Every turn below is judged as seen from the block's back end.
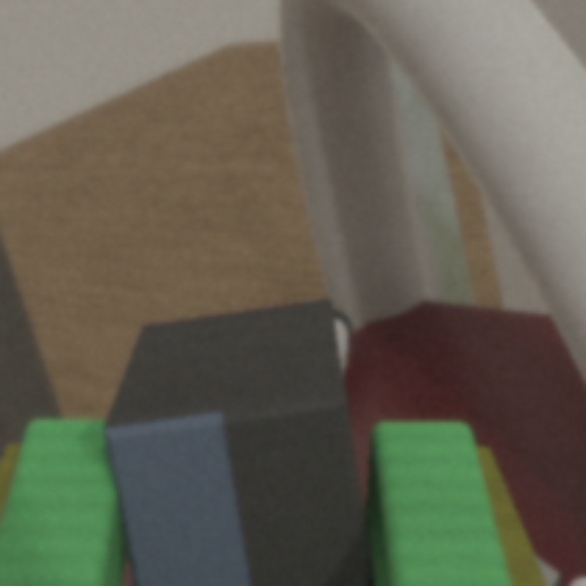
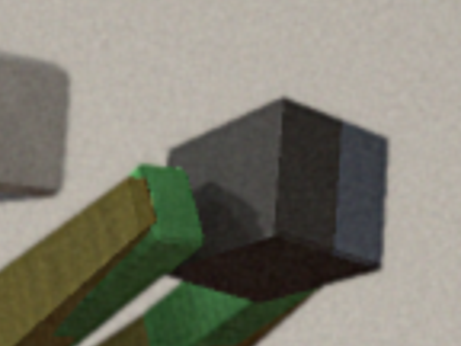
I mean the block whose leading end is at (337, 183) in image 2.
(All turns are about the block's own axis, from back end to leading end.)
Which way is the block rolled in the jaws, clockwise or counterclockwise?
Counterclockwise

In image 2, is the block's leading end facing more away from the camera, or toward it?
Toward
